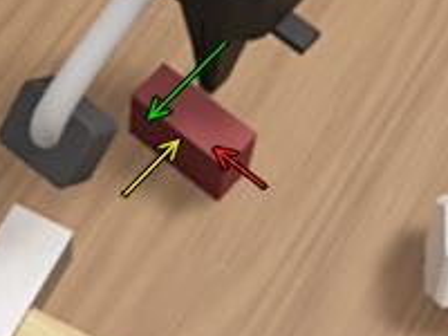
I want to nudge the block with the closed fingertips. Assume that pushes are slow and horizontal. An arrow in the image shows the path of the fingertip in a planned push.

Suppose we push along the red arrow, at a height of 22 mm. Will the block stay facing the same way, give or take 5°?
Yes
